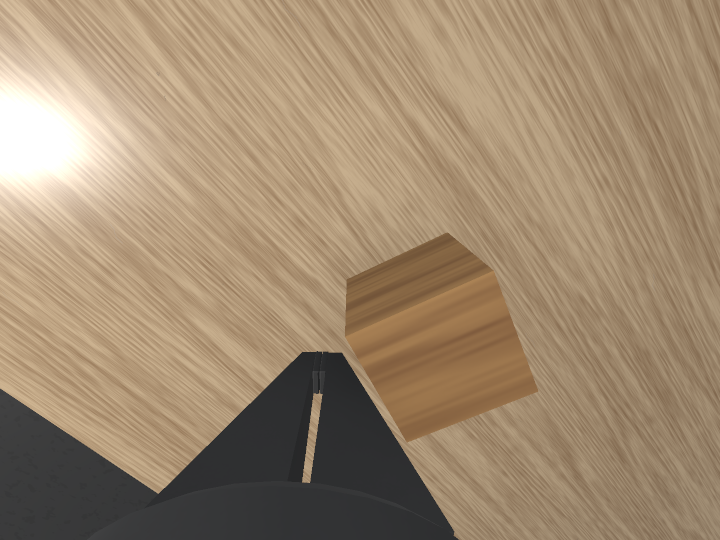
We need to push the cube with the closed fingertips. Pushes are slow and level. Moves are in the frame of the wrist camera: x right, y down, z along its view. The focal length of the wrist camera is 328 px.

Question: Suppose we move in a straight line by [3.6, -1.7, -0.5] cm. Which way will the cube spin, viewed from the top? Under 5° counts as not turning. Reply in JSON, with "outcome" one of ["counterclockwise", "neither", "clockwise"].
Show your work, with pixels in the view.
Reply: The push goes from [322, 361] to [409, 323].
In the view, it goes mostly right.
The center of mass is at [429, 327]. Projected to the push's height, it's at [424, 316].
The push's line passes through the center of mass.
Pushing right, through the center of mass, slides it with almost no turn.
Answer: {"outcome": "neither"}
